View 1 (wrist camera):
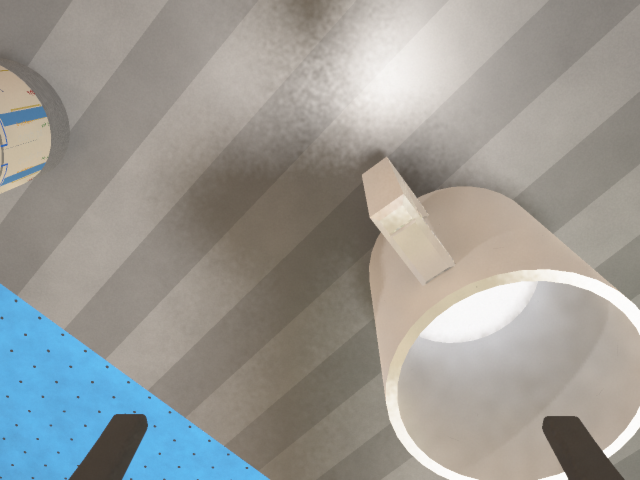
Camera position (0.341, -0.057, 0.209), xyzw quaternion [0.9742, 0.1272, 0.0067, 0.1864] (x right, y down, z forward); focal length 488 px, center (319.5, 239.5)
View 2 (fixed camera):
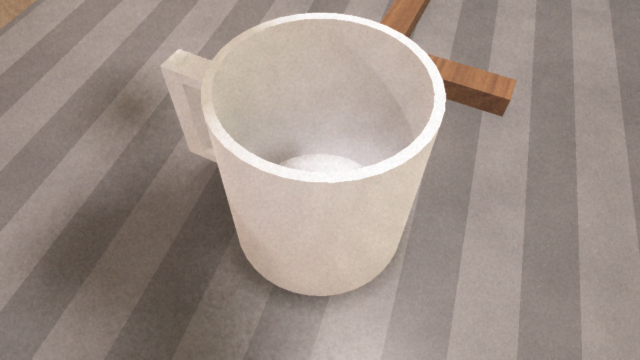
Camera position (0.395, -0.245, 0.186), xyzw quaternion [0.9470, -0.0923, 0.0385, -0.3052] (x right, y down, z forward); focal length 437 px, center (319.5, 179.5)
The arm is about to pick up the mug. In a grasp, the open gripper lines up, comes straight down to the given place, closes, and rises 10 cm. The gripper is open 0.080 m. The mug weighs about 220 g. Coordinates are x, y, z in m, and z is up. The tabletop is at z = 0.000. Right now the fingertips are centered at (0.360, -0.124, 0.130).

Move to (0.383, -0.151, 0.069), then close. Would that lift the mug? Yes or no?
Yes

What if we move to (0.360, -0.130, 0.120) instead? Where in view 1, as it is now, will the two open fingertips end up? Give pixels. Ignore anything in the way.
(160, 409) and (513, 411)

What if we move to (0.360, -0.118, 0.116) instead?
(171, 352) and (526, 352)

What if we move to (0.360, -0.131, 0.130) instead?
(143, 446) and (528, 449)
